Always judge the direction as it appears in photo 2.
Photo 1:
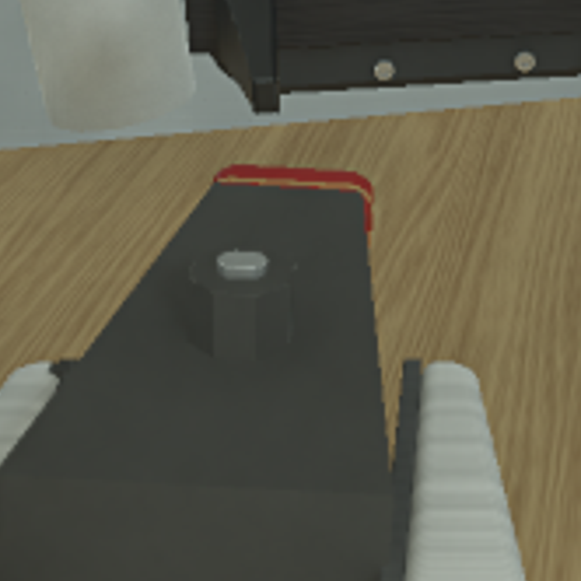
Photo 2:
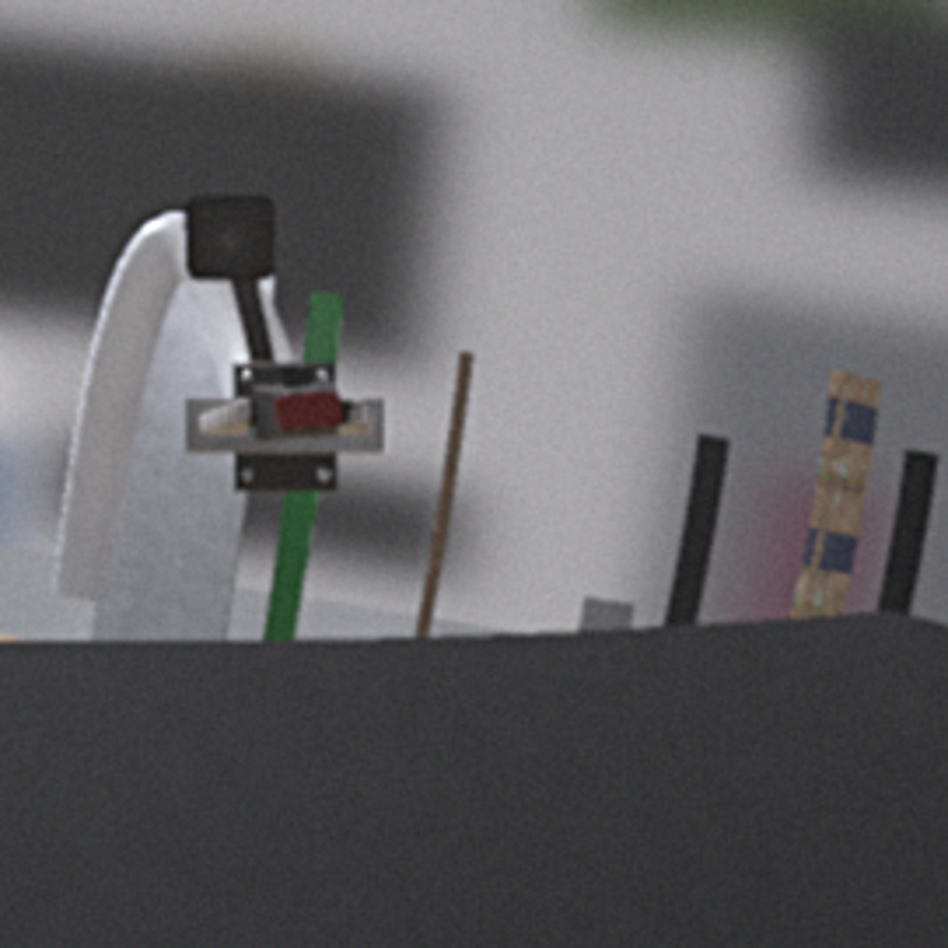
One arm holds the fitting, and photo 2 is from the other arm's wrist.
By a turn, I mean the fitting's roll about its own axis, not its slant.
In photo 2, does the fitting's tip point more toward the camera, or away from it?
toward
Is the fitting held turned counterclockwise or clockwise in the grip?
counterclockwise
